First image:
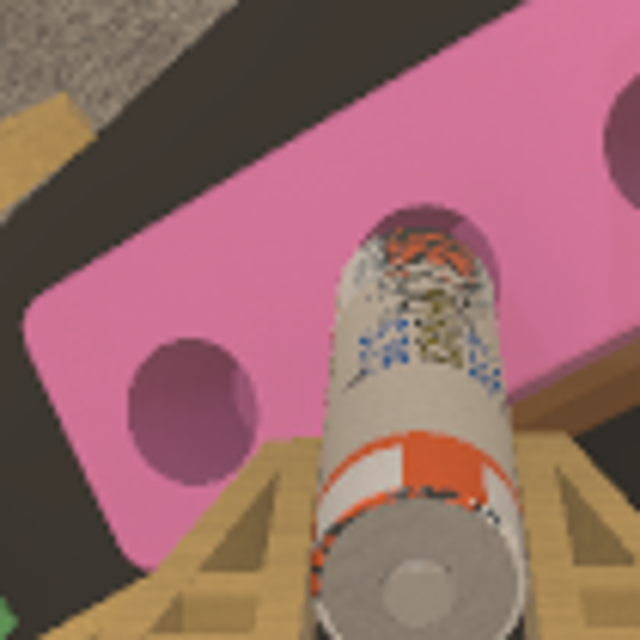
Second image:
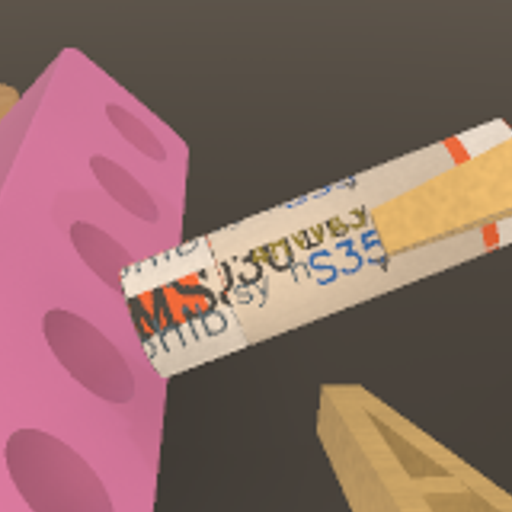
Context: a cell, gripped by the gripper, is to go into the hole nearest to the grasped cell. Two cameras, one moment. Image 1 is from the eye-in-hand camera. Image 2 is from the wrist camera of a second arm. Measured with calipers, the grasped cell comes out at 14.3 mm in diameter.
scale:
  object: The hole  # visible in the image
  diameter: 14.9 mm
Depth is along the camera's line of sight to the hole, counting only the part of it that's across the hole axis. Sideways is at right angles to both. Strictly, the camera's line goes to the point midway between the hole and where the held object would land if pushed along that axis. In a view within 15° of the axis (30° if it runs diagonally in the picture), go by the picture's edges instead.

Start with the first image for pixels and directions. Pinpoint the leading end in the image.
x=414, y=300
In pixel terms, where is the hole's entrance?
x=424, y=283
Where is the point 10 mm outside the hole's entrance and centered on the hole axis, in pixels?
x=389, y=286
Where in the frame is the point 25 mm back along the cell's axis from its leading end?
x=416, y=419
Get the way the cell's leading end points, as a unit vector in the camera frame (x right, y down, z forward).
[0.00, -0.41, 0.91]
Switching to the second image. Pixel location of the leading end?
x=140, y=324
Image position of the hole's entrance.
x=89, y=355
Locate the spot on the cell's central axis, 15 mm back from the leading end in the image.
x=255, y=279
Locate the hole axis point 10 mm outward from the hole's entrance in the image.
x=143, y=302
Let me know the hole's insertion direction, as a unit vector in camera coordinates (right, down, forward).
[-0.61, 0.63, 0.48]
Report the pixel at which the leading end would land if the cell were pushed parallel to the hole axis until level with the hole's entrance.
x=101, y=361
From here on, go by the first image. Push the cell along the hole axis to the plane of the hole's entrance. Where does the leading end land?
x=439, y=297
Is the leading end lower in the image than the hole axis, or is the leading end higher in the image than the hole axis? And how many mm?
1.5 mm lower
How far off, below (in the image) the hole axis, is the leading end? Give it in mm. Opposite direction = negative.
1.5
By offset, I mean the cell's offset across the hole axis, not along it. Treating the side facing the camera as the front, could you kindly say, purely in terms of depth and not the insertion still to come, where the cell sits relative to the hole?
In front of it
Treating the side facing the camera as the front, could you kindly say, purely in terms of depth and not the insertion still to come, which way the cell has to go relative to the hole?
Toward the back
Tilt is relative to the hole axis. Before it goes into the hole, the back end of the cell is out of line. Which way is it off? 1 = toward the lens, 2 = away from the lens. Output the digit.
1
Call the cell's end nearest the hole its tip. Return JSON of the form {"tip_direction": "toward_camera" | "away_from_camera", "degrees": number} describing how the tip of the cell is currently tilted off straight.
{"tip_direction": "away_from_camera", "degrees": 17}
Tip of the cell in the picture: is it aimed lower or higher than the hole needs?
higher
